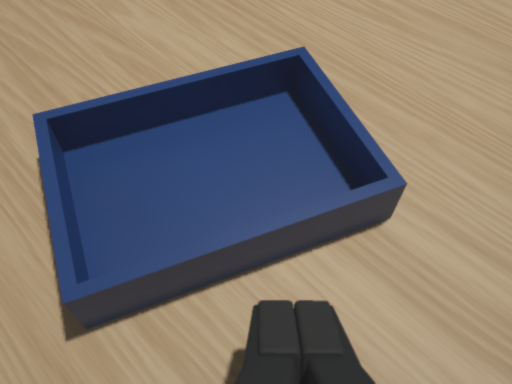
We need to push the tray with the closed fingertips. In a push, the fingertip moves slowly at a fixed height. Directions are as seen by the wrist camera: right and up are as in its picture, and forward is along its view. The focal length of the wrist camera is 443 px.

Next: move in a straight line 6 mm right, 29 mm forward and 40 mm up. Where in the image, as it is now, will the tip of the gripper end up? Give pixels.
[305, 183]

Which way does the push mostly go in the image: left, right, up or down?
up

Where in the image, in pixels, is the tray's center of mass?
[212, 172]

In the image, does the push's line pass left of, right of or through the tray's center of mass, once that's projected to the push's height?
Right of it

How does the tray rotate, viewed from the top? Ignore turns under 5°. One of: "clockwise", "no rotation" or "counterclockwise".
counterclockwise
